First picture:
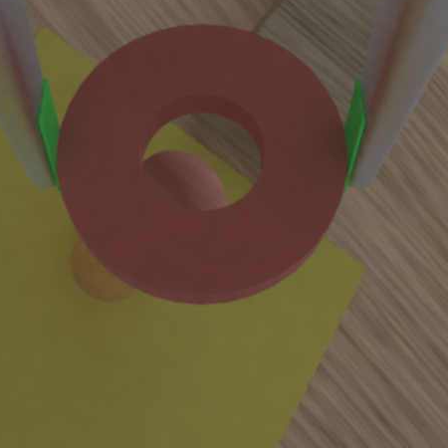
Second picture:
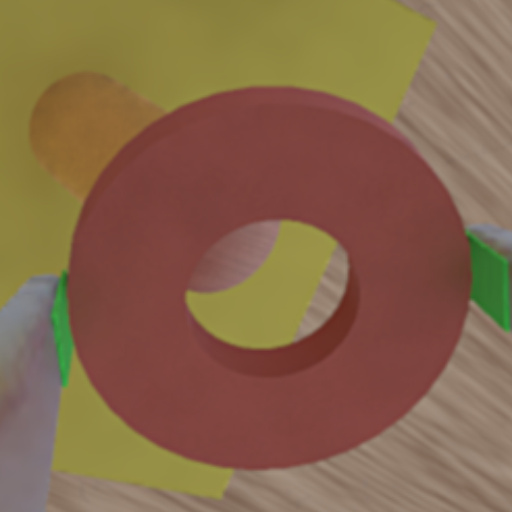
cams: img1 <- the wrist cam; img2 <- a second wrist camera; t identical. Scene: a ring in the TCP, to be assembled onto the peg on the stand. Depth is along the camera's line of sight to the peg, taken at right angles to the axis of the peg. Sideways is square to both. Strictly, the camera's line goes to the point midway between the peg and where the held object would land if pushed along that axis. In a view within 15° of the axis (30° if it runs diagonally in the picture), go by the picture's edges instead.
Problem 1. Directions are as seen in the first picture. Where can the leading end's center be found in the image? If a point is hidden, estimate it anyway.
(202, 167)
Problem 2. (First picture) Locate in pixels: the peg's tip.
(178, 197)
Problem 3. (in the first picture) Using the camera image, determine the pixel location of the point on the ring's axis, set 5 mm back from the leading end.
(202, 158)
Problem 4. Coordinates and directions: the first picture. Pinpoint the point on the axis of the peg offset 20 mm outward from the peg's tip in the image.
(211, 167)
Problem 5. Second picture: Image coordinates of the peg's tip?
(217, 226)
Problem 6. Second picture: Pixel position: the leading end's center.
(265, 274)
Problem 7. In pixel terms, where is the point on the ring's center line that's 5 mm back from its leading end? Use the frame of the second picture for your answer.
(270, 289)
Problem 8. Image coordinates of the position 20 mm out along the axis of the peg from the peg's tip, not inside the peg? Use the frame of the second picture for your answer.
(278, 270)
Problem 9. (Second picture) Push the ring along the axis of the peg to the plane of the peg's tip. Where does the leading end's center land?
(206, 229)
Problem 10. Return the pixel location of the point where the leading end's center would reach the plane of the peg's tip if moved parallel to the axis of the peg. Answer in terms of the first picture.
(170, 197)
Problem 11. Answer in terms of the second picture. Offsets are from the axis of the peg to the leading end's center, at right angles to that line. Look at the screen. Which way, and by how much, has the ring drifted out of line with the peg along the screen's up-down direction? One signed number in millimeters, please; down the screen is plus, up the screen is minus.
+1.5 mm
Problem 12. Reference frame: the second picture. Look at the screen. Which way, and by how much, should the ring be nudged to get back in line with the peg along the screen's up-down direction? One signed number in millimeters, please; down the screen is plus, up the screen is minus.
-1.5 mm
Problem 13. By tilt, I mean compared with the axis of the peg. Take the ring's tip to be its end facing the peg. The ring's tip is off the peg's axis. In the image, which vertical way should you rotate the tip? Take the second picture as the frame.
Down
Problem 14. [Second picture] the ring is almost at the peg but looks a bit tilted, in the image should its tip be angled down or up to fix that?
its tip should be angled down.
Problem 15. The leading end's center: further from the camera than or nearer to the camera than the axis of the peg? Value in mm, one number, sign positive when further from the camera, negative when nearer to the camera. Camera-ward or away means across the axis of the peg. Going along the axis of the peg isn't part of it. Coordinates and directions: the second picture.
-1.2
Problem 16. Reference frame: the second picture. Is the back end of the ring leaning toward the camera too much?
Yes
